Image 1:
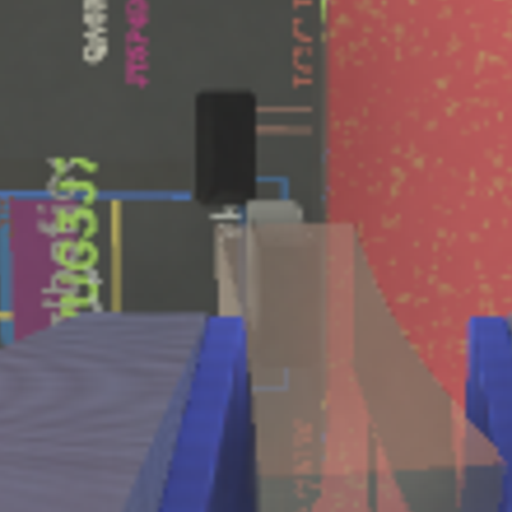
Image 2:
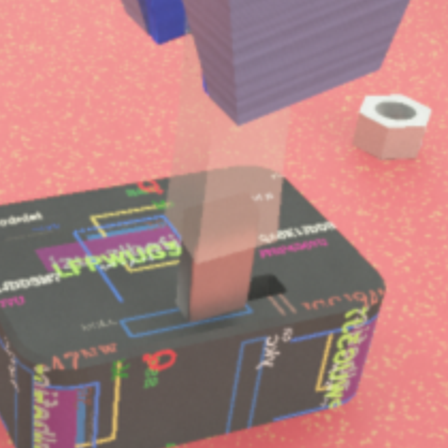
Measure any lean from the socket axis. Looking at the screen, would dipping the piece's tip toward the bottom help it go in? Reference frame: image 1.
Yes
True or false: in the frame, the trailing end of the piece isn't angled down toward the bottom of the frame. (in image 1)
False
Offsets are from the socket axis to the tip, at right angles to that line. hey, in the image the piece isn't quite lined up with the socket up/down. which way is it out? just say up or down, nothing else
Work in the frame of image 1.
down
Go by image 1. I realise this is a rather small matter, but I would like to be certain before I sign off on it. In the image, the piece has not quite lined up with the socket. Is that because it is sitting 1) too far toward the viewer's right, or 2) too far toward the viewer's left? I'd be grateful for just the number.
1
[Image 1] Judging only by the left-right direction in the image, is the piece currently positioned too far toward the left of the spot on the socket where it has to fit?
No
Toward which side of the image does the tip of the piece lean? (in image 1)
Left
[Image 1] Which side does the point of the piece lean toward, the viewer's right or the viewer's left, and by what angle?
The viewer's left, 8°
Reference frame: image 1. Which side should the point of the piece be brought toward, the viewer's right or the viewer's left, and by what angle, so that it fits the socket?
The viewer's right, 8°
